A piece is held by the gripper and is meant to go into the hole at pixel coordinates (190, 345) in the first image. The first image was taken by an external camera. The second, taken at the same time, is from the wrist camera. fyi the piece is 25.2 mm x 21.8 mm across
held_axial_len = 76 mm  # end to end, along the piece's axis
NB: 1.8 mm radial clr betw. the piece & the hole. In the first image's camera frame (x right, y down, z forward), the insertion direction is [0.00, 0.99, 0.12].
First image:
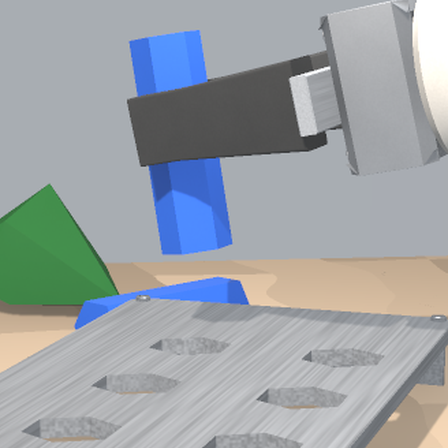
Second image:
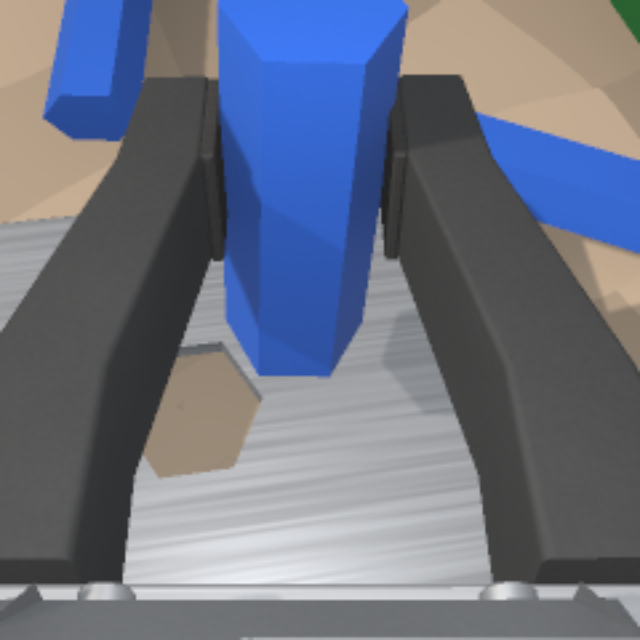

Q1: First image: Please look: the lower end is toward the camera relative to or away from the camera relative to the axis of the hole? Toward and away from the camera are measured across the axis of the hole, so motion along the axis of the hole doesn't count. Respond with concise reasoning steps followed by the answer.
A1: The first image: lower end at (197, 249), hole at (190, 345)
The second image: lower end at (294, 320), hole at (191, 407)
Let g be the gap along the axis, d the offset away from the first image's camera, and s the offset to the right in the first image
s ≈ 2.4 mm
In the first image it looks 33.9 mm out along the axis: 0.98 g + 0.22 d = 33.9
In the second image it looks 21.0 mm across the axis (right is positive): 0.98 d + 0.2 s = 21.0
Solving: g = 29.9 mm, d = 20.9 mm
Answer: Away

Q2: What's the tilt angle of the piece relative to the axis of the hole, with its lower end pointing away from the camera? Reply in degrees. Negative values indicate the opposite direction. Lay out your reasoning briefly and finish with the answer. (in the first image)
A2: If it were straight, the piece would be seen about 80° from end-on
It's seen about 85° from end-on
Its top leans 85 - 80 = 5° away from the camera, so its lower end points toward the camera
Answer: -5

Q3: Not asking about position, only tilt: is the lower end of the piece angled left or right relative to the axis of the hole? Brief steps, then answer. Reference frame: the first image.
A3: Lower end at (197, 249)
50 mm back along its center line: (175, 109)
If it were straight, that would be at (198, 108)
The difference has a component of 22.4 px left
At about 2.85 px/mm, that's 22.4 / 2.85 = 7.9 mm
Its top leans asin(7.9 / 50) = 9° that way, so its lower end points right
Answer: Right

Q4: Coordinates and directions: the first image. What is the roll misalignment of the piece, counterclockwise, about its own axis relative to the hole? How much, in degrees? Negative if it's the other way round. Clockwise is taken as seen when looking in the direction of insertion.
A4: -8
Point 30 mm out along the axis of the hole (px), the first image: (190, 259)
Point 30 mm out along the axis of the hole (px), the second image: (182, 355)
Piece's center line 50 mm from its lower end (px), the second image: (305, 139)
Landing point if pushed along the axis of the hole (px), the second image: (289, 375)
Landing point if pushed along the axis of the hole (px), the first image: (197, 332)
